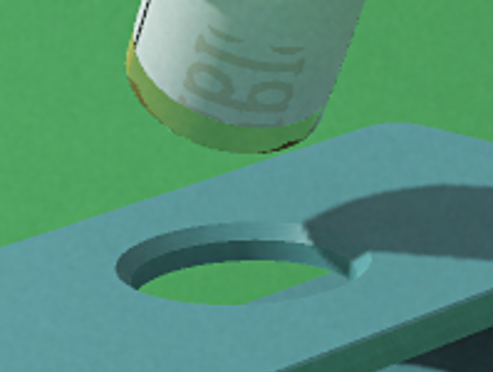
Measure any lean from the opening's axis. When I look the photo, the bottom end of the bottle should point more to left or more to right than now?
right

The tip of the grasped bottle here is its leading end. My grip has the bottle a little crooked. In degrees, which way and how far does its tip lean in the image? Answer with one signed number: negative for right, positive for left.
15.9°

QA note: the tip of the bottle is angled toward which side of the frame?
Left

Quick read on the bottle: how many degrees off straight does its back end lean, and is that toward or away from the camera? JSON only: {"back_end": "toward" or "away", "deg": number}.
{"back_end": "toward", "deg": 26.6}

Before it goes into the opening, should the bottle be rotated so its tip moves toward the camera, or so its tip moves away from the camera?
It should be rotated so its tip moves toward the camera.

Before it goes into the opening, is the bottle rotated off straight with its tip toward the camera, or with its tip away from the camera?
It's rotated with its tip away from the camera.

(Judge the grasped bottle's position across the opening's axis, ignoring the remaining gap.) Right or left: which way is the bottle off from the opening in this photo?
It's off to the left.

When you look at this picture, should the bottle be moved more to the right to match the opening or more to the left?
right

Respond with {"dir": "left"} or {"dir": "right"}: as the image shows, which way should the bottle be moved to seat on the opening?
{"dir": "right"}

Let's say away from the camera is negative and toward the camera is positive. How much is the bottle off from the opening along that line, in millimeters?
-17.1 mm
